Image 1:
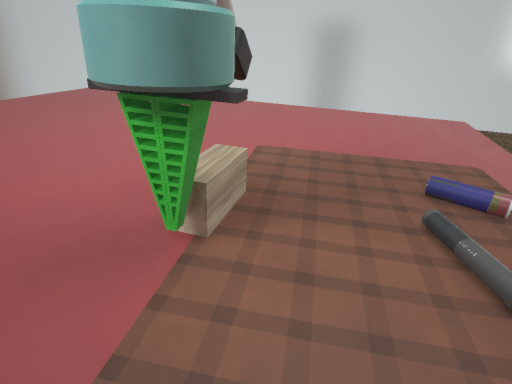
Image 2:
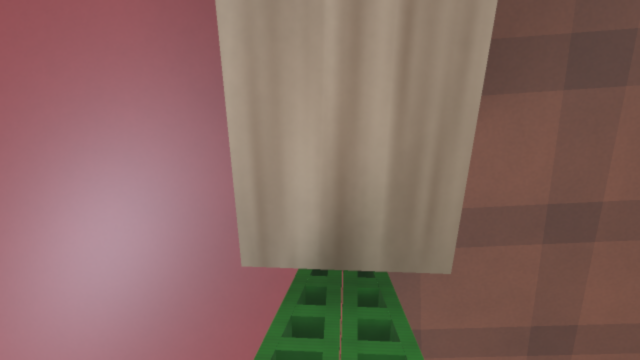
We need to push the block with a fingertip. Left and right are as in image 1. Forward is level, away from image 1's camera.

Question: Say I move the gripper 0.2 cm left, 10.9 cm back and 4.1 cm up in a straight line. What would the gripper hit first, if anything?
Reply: Nothing
